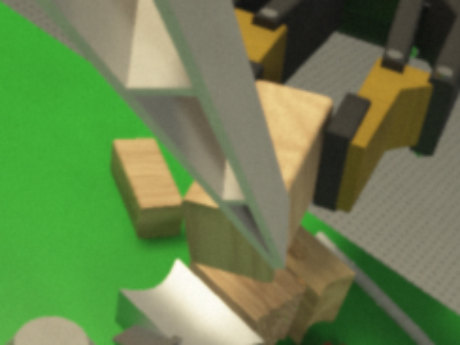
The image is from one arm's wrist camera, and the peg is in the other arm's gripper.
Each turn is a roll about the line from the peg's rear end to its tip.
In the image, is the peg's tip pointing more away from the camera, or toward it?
toward

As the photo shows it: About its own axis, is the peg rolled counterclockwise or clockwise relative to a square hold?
counterclockwise

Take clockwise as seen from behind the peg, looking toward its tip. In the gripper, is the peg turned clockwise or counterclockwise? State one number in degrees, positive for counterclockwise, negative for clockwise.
-5

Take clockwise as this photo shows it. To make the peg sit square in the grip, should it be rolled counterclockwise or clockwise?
clockwise
